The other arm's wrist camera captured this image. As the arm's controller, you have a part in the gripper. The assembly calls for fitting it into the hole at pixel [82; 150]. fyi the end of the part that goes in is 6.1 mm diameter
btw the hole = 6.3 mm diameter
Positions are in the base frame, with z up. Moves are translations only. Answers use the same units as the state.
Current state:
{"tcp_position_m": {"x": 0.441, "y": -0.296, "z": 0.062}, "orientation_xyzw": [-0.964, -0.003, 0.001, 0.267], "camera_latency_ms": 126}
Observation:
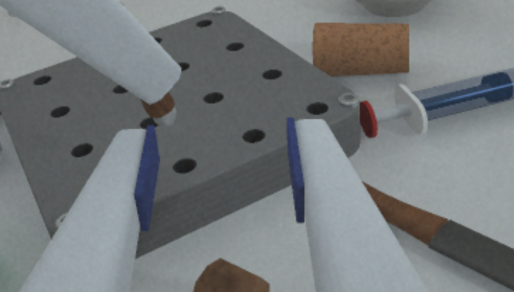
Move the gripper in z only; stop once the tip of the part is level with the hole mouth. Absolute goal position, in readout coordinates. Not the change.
{"x": 0.441, "y": -0.296, "z": 0.039}
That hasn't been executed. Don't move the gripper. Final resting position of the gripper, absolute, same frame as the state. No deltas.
{"x": 0.441, "y": -0.296, "z": 0.062}
